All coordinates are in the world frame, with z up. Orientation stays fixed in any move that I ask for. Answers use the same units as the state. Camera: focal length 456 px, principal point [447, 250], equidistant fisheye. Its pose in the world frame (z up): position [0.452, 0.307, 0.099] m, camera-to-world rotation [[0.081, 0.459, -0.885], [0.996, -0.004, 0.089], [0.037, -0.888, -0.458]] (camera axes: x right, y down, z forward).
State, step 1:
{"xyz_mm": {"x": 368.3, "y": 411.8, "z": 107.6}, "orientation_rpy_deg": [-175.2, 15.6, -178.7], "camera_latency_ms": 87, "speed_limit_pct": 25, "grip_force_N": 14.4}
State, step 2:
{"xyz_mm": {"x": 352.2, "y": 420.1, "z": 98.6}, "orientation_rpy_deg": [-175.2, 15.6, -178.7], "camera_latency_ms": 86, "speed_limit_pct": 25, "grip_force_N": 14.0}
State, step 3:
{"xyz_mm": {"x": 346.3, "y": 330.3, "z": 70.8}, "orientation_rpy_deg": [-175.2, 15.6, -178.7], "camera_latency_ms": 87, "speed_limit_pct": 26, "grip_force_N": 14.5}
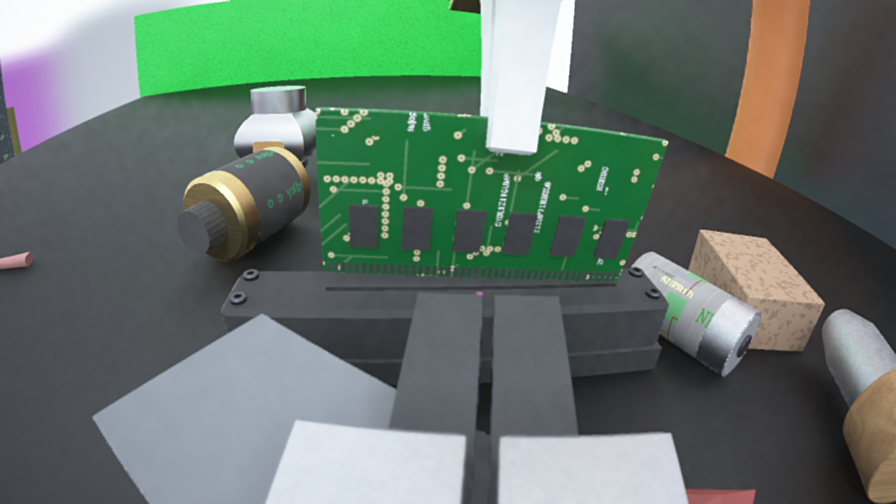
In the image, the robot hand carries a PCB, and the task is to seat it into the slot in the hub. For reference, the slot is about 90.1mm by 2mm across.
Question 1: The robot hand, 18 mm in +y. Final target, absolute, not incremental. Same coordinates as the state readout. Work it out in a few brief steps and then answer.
Now at {"x": 346.3, "y": 330.3, "z": 70.8}
Move by {"x": 0.0, "y": 18.0, "z": 0.0}
x: 346.3 + 0.0 = 346.3
y: 330.3 + 18.0 = 348.3
z: 70.8 + 0.0 = 70.8
Final answer: {"x": 346.3, "y": 348.3, "z": 70.8}
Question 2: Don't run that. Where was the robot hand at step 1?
{"x": 368.3, "y": 411.8, "z": 107.6}
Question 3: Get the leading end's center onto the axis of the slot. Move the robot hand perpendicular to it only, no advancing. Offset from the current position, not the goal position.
{"x": -0.1, "y": 0.0, "z": 0.0}
